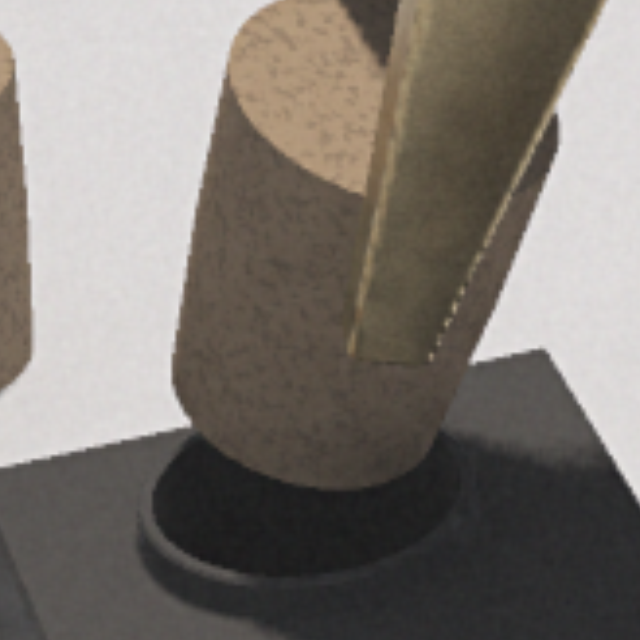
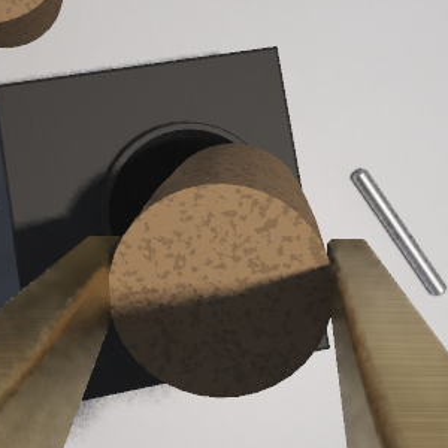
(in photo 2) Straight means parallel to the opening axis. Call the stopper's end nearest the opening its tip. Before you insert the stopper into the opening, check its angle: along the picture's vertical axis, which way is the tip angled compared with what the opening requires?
Up
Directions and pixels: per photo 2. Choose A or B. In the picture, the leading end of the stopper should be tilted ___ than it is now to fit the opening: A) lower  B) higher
A
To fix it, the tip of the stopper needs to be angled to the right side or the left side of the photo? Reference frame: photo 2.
It needs to be angled to the left side.
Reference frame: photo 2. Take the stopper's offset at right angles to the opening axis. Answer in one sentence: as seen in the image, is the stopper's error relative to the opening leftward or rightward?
Its error is rightward.
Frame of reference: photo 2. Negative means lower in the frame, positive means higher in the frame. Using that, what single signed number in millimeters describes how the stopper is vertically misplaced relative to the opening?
-1.2 mm
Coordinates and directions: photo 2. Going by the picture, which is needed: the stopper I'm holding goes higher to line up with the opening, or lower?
higher
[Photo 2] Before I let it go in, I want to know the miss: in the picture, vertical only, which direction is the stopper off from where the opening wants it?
Down
